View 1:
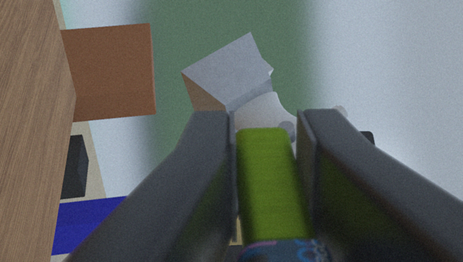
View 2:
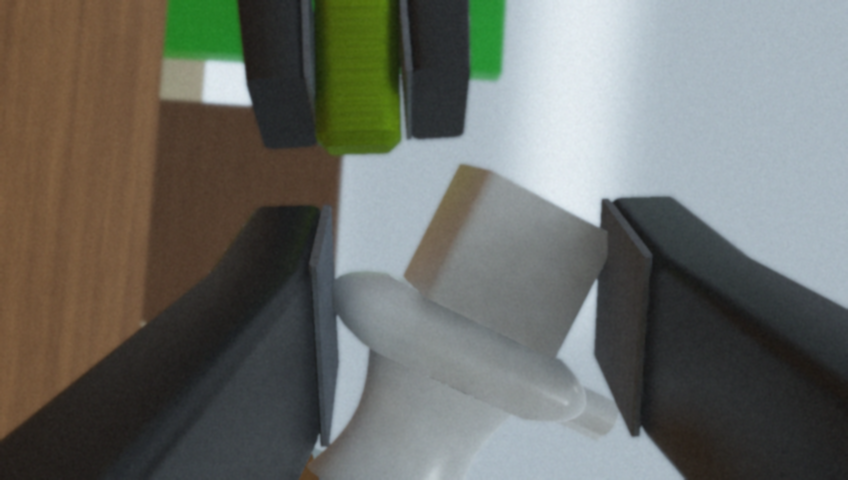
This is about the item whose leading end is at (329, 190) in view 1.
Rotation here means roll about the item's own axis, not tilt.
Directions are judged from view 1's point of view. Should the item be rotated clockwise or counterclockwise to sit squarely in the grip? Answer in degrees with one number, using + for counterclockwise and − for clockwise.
-12
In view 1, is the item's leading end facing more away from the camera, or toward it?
toward
